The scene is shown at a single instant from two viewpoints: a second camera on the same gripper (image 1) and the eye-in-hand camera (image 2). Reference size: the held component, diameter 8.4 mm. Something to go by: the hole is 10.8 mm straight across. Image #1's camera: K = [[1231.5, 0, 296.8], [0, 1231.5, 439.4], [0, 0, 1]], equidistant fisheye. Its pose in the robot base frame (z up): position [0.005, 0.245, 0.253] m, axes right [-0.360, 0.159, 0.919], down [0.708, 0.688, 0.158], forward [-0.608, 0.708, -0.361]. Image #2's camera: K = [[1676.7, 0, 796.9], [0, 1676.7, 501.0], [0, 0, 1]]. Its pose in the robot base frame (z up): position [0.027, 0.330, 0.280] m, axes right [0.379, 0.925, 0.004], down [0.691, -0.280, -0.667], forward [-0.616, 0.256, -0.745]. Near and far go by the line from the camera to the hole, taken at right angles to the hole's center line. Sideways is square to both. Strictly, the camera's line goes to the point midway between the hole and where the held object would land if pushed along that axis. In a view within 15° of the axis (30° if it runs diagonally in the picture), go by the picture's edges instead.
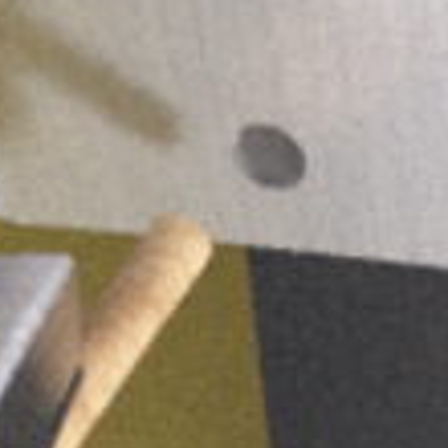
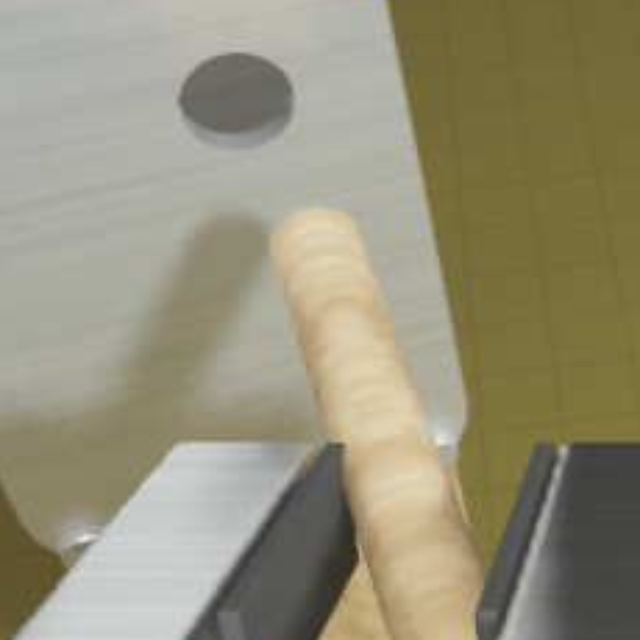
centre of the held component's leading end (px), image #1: (183, 236)
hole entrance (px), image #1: (268, 157)
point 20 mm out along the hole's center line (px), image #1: (207, 247)
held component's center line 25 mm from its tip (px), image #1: (89, 366)
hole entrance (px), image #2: (237, 102)
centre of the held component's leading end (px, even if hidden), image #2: (313, 239)
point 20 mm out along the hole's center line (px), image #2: (276, 225)
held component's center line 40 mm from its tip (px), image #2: (418, 548)
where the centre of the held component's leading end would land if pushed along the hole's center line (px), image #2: (283, 150)
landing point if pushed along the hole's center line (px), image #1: (229, 172)
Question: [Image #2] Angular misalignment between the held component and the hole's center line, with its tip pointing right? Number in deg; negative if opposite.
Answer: 0
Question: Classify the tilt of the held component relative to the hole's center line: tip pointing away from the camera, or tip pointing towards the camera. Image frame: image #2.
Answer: towards
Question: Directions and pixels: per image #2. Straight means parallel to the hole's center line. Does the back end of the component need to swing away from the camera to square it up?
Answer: No
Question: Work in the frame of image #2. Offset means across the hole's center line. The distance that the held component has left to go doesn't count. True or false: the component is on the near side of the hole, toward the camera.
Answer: False
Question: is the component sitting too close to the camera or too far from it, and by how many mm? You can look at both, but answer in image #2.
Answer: too far from the camera, 6.6 mm
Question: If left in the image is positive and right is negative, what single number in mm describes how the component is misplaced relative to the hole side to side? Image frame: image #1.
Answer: +3.2 mm
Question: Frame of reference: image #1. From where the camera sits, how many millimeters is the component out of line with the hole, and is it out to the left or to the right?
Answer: 3.2 mm, to the left
